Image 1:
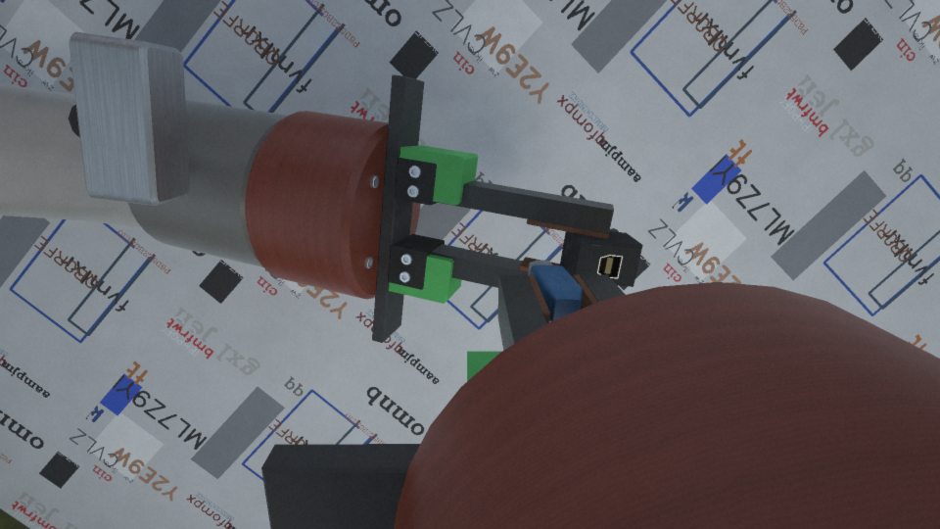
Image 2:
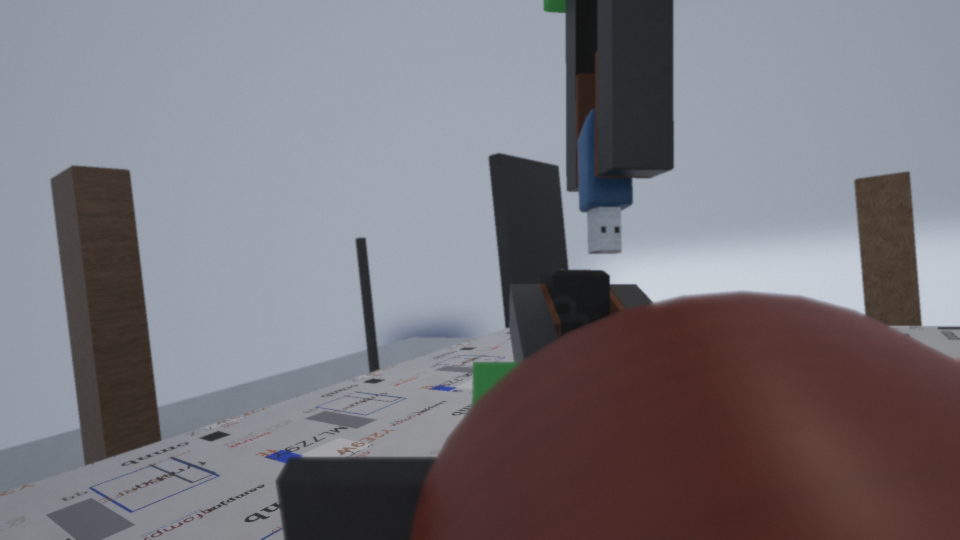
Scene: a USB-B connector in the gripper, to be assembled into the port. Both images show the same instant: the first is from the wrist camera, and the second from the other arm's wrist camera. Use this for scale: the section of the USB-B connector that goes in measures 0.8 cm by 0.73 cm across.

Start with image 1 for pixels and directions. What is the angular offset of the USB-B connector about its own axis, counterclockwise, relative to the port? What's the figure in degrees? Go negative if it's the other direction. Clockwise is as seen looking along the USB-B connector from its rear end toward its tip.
1.9
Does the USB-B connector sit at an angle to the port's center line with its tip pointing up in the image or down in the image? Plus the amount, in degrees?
up, 0.5°
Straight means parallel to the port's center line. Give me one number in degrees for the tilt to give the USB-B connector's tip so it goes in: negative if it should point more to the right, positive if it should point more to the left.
-4.4°
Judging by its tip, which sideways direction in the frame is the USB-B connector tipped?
Left
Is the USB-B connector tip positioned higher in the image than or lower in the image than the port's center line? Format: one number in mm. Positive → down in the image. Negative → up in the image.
-0.3
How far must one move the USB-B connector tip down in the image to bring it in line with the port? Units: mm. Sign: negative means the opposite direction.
0.3
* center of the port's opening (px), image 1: (609, 266)
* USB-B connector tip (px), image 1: (538, 270)
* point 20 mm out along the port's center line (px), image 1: (626, 284)
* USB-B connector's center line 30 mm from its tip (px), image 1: (559, 300)
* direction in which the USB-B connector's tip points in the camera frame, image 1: [-0.09, -0.31, 0.95]
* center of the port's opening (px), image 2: (573, 269)
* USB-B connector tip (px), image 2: (606, 252)
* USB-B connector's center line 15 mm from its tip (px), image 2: (605, 197)
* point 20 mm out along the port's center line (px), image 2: (573, 208)
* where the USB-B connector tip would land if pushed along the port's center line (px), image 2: (606, 271)
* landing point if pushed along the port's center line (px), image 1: (536, 266)
